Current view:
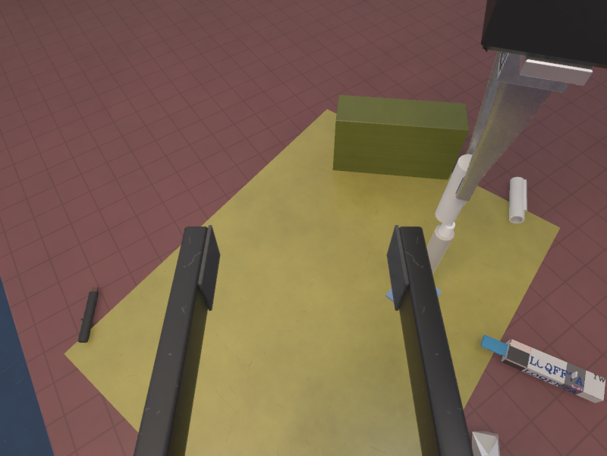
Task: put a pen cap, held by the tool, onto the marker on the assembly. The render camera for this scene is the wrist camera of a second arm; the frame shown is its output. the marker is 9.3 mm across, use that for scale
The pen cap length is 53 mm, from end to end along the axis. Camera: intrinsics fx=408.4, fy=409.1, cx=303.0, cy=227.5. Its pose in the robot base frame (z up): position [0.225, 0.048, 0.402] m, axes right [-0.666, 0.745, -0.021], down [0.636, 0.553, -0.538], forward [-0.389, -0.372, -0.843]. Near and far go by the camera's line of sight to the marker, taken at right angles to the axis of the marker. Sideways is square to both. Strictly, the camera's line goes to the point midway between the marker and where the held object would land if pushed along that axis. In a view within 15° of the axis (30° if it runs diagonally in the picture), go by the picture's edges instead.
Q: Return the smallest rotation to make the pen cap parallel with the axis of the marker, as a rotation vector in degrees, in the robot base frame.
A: [0, 0, 0]

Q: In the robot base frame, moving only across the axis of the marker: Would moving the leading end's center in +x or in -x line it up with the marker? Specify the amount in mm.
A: -x, 1.3 mm

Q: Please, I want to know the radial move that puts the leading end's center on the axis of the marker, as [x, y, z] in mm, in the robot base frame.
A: [-1.3, 4.4, 0.0]
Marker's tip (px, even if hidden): [452, 218]
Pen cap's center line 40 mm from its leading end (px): [463, 178]
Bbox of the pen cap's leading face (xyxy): [435, 206, 456, 224]
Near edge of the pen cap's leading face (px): [441, 222]
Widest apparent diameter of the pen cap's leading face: 22 px
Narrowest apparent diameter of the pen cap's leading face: 16 px
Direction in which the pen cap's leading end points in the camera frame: [0.02, 0.54, 0.84]
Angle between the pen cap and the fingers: 0 degrees
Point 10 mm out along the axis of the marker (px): [456, 209]
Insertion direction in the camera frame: [0.02, 0.54, 0.84]
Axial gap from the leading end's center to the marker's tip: 0.6 mm
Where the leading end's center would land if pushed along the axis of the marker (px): [445, 215]
